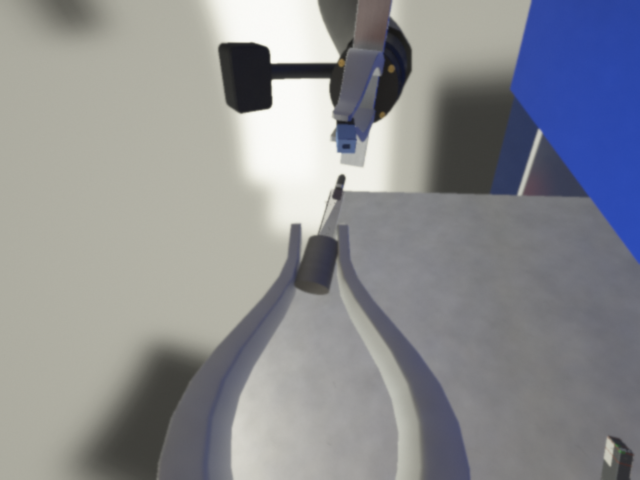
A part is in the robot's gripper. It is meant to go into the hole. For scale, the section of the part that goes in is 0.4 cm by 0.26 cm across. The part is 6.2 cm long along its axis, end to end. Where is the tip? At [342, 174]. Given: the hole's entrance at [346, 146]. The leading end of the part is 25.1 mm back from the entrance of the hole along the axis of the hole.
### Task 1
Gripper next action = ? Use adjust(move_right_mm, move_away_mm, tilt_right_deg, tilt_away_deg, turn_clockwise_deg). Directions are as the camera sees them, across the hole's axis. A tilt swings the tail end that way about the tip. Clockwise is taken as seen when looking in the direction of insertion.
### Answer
adjust(2.8, 1.3, 12, 2, 0)
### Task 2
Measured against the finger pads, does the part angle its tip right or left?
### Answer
Right
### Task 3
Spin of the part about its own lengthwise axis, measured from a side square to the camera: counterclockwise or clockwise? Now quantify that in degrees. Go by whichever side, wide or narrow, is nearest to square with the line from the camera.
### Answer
Can't tell exactly from this view: somewhere between 6.0 degrees clockwise and 29.0 degrees counterclockwise. A closer look or another angle would help.
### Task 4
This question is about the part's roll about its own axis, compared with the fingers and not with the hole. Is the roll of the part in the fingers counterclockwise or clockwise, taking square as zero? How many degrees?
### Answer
Hard to tell from this view: somewhere between 24.0 degrees clockwise and 11.0 degrees counterclockwise. A closer look or another angle would help.
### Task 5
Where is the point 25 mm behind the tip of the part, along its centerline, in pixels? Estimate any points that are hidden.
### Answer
[332, 211]
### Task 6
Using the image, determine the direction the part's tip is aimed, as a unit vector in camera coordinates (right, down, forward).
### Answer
[0.22, -0.75, 0.62]
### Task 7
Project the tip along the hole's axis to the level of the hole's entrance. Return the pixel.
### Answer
[340, 144]
